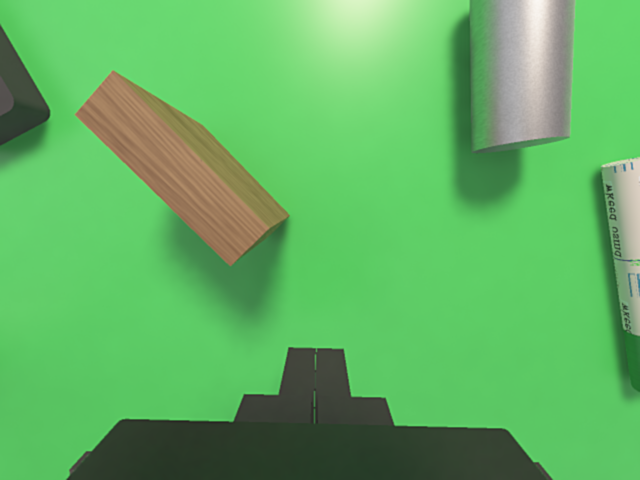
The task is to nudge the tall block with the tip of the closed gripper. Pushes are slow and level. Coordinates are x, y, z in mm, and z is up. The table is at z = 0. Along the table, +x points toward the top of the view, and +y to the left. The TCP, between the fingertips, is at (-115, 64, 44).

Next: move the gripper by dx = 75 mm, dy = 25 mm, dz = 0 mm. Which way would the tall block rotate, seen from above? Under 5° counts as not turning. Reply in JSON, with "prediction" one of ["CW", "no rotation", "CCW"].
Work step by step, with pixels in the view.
The push goes from (315, 370) to (254, 206).
In the view, it goes mostly up.
The center of mass is at (213, 179). Projected to the push's height, it's at (203, 177).
The push's line passes right of the center of mass.
Pushing up, right of the center of mass, turns it counterclockwise.
Answer: {"prediction": "CCW"}

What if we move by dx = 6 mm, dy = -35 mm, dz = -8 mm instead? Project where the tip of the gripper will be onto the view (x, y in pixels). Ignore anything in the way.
(387, 349)

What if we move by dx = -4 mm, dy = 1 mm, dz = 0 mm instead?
(313, 377)

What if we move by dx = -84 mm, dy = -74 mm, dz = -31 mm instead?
(435, 462)
